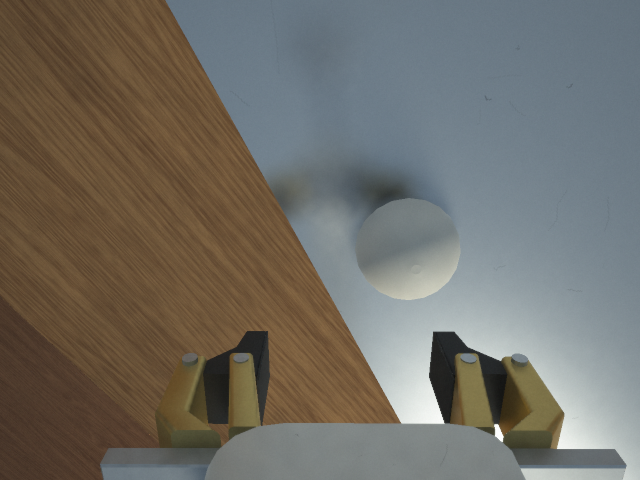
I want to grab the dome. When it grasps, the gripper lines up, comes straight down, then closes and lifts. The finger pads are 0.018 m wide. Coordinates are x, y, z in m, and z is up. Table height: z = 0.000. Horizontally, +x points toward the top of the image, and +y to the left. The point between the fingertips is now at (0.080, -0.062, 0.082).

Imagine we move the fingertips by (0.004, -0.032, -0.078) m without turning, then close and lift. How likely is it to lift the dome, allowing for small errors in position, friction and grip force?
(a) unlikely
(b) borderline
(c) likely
c
